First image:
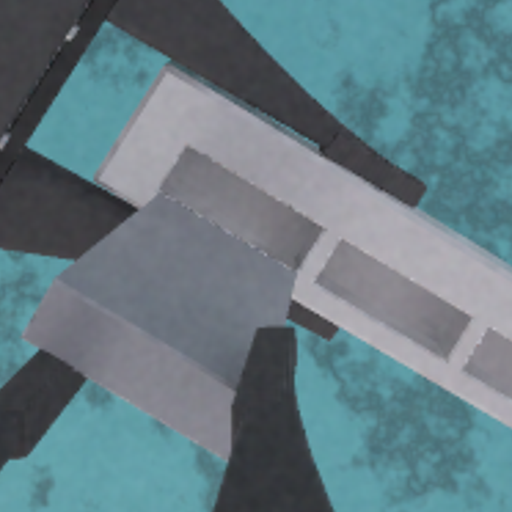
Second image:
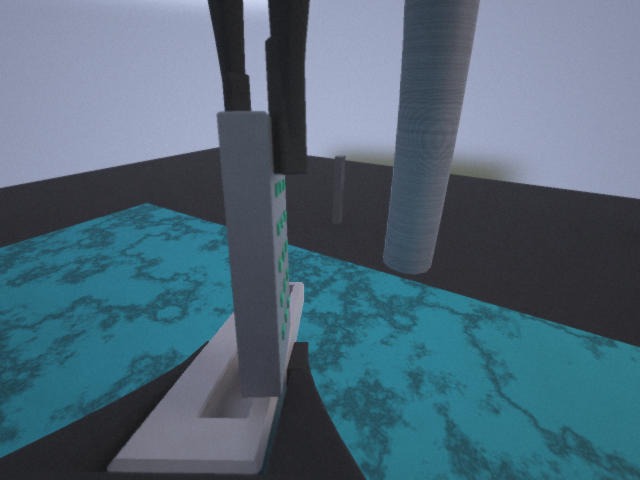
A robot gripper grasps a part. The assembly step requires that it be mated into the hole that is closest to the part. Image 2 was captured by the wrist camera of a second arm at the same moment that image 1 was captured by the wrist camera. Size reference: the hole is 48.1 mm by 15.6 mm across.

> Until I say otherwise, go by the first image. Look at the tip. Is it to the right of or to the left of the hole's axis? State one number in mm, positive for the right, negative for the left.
-5.6
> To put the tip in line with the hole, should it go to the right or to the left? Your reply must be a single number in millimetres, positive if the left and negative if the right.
-5.6
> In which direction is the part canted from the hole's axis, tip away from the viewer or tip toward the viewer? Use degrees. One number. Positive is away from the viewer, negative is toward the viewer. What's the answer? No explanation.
+3.8
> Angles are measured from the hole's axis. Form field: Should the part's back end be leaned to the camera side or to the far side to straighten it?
The back end should be leaned 3.8° to the far side.
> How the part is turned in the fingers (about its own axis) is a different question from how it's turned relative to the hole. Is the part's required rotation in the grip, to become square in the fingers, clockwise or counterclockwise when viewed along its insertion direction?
Counterclockwise
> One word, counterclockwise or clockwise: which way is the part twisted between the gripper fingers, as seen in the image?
clockwise
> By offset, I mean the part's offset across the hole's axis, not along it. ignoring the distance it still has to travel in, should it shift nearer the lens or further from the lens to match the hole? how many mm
nearer the lens, 10.1 mm
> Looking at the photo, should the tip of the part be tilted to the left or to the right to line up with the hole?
To the left.
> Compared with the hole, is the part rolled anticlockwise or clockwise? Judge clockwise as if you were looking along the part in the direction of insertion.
Anticlockwise
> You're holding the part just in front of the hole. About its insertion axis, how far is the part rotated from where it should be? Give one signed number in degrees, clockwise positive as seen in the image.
-2.2°
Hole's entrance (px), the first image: [242, 210]
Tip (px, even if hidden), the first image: [217, 251]
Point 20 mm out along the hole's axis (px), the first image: [240, 230]
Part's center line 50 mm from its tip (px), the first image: [182, 308]
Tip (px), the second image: [270, 354]
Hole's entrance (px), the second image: [242, 373]
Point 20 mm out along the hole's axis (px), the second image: [241, 325]
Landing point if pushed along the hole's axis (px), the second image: [271, 374]
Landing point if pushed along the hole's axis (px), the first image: [219, 241]
